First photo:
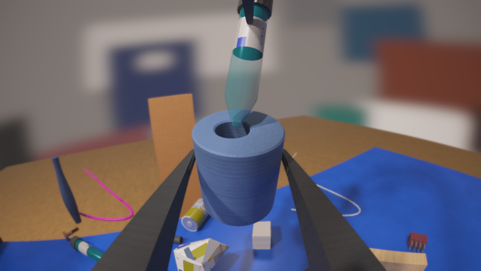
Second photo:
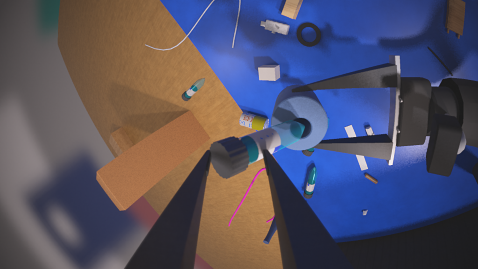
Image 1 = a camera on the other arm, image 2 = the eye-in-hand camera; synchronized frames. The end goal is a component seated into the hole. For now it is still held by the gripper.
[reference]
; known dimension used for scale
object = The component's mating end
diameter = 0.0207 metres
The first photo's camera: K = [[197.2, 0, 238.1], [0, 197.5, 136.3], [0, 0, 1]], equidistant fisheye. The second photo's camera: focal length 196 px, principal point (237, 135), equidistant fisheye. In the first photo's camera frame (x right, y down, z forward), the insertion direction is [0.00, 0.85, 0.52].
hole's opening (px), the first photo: (232, 128)
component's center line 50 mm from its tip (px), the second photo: (270, 140)

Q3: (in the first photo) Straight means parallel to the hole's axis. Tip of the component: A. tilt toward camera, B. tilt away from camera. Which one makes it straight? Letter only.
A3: B

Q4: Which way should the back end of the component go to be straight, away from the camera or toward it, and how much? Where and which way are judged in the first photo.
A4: Toward the camera, 34 degrees.
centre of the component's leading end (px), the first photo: (236, 126)
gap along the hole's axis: 2.1 mm
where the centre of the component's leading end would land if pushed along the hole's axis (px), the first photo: (236, 129)
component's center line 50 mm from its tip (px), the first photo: (247, 53)

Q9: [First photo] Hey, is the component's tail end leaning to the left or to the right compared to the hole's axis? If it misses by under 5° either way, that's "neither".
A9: right

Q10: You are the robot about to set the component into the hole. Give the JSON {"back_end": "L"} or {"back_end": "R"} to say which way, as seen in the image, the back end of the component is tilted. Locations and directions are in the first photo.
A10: {"back_end": "R"}
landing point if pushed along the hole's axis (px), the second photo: (302, 126)
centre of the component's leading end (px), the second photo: (302, 126)
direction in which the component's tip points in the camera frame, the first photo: [-0.15, 0.99, -0.04]
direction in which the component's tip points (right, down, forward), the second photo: [0.76, -0.25, 0.60]
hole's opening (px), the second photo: (300, 128)
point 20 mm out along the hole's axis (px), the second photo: (301, 136)

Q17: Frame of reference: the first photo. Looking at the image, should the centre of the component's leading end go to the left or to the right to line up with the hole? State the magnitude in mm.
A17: left, 2.4 mm
